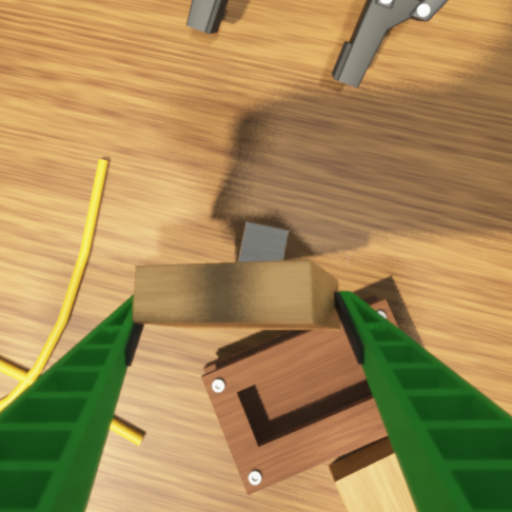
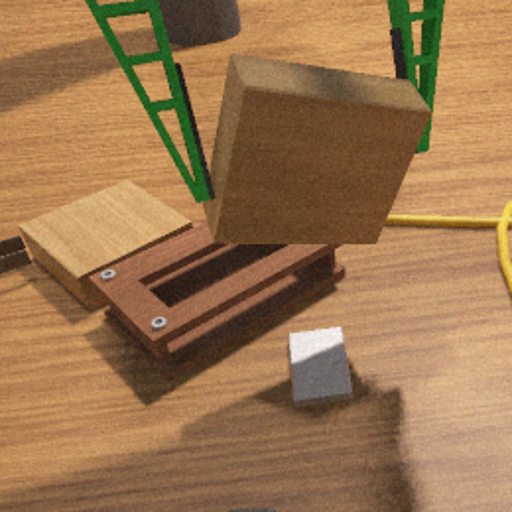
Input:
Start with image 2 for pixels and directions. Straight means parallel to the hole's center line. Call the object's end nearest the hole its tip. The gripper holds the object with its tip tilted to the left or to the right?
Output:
The tip is tilted to the left.
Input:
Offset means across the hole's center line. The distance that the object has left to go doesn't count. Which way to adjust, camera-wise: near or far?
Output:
Far.
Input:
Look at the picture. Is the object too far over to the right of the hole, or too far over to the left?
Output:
right
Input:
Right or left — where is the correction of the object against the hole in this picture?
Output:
Left
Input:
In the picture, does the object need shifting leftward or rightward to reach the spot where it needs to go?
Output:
It needs shifting leftward.
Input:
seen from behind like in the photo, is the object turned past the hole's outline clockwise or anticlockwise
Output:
clockwise
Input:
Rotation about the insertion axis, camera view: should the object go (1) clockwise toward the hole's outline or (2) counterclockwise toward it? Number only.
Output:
2
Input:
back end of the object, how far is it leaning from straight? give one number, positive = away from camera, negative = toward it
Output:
-8°
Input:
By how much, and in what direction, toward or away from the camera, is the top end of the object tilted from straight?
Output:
8° toward the camera
